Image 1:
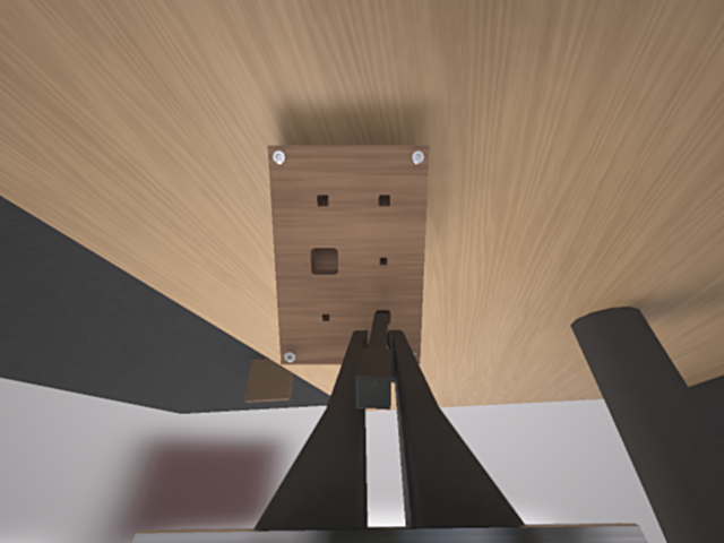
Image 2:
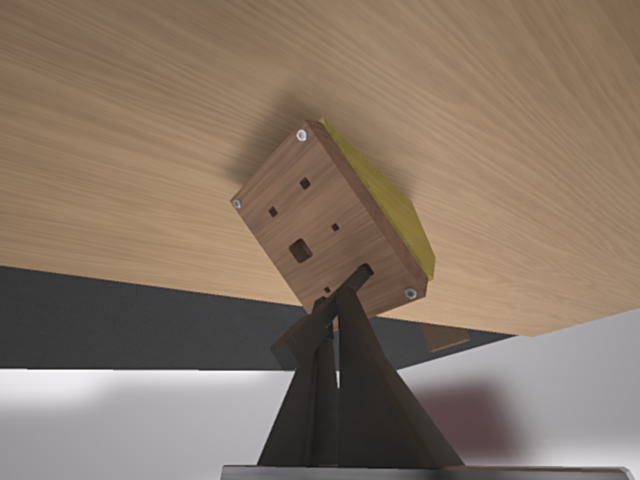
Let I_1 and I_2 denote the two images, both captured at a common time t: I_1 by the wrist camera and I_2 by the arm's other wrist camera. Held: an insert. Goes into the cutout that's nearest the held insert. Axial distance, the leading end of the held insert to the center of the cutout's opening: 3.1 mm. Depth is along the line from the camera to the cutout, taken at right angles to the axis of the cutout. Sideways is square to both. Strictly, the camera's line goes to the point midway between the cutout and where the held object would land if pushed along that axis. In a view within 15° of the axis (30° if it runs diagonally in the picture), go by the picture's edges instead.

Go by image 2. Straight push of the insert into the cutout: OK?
No. Tilt the insert's tail end 5 degrees right and 4 degrees toward the camera, pivoting on its tip. Shift the insert 1.2 mm toward the camera. Then push it straight in.
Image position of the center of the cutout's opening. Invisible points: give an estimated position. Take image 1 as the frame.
[382, 317]
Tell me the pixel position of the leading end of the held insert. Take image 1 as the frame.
[380, 320]
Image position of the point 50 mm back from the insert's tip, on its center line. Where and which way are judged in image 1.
[376, 364]
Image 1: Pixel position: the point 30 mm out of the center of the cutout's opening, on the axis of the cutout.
[388, 342]
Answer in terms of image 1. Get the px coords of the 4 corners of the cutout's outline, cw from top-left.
[375, 310], [390, 310], [390, 324], [375, 324]
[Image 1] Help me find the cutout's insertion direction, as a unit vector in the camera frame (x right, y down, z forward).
[-0.01, -0.19, 0.98]
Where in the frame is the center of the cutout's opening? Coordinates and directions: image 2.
[365, 270]
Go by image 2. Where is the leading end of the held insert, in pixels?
[362, 274]
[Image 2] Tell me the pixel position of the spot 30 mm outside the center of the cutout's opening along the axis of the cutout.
[347, 298]
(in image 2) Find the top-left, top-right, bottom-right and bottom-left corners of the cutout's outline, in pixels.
[355, 267], [366, 261], [375, 273], [363, 279]
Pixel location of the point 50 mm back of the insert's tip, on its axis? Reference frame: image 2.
[312, 327]
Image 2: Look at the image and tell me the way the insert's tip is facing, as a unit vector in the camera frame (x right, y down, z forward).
[0.53, -0.32, 0.78]
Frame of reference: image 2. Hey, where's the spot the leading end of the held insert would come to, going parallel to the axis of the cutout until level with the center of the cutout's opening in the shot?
[363, 272]
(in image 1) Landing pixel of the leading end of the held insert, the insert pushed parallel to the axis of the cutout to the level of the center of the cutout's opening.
[380, 317]
